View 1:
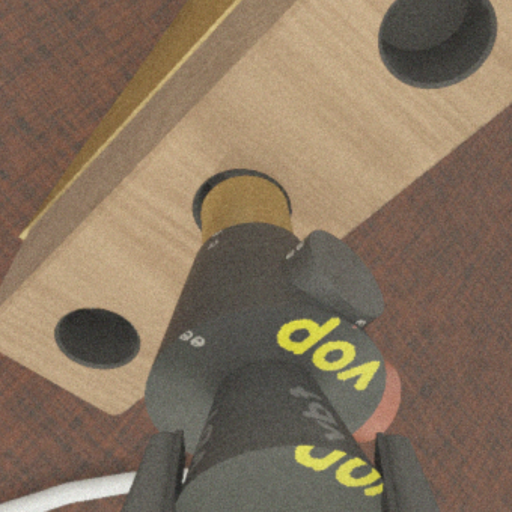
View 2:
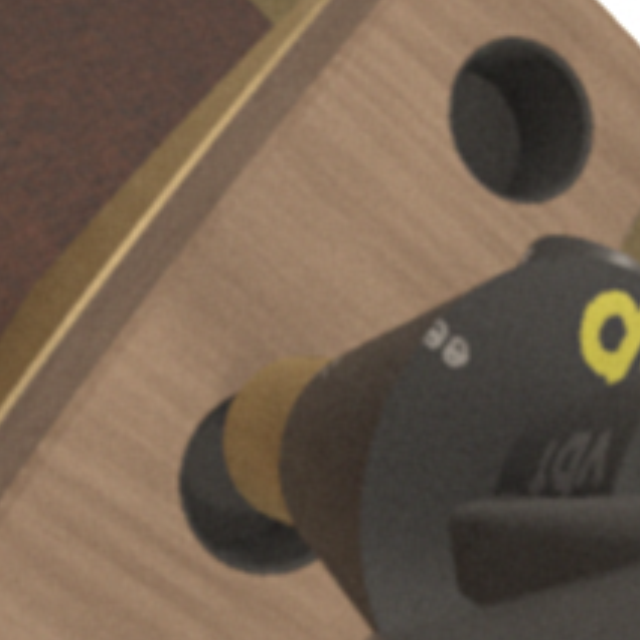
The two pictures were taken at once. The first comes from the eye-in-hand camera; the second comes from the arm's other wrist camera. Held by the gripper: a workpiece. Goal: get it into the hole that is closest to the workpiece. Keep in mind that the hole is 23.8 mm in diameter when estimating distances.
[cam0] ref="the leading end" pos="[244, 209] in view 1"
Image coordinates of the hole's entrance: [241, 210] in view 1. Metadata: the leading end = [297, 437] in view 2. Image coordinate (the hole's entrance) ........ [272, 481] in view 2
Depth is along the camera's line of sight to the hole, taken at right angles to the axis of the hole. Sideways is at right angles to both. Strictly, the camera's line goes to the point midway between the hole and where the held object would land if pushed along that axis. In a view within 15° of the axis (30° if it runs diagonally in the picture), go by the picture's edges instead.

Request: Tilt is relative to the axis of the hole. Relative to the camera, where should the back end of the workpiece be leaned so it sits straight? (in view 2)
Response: Toward the camera
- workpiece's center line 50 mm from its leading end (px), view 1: [265, 382]
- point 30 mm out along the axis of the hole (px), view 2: [363, 517]
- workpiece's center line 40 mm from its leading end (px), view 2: [489, 483]
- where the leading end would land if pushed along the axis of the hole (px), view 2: [275, 431]
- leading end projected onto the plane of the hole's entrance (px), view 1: [245, 189]
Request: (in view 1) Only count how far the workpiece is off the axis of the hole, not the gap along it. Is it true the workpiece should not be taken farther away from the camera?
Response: No
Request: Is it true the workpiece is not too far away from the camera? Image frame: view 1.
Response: Yes
